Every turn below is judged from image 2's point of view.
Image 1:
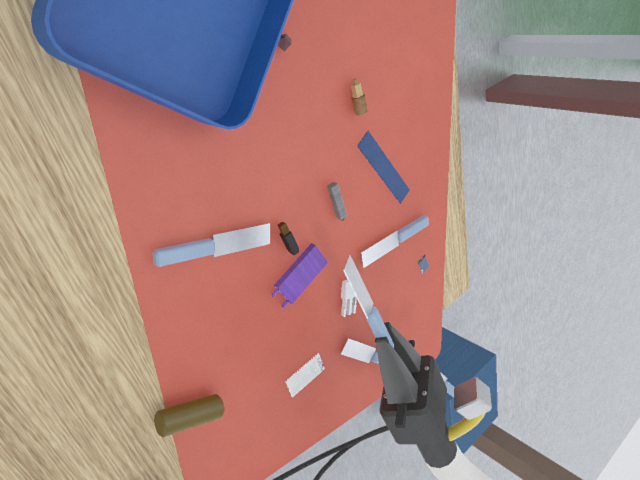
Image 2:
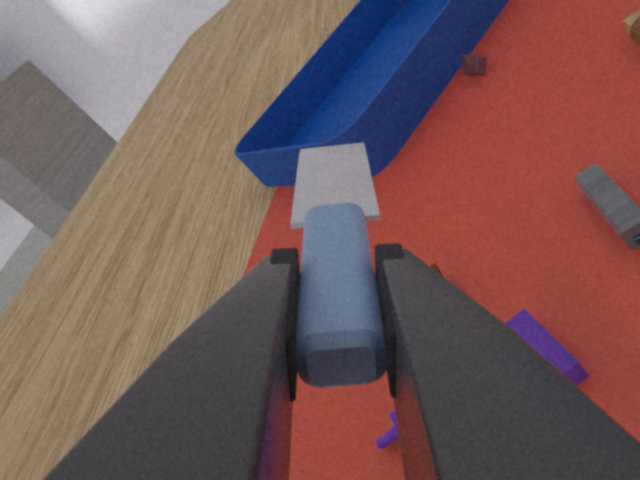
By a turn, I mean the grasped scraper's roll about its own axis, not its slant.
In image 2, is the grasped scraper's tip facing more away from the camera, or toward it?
away

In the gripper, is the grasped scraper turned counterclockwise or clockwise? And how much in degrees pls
counterclockwise, 3.4°

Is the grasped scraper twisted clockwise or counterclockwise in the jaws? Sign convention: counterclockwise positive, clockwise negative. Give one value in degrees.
3.4
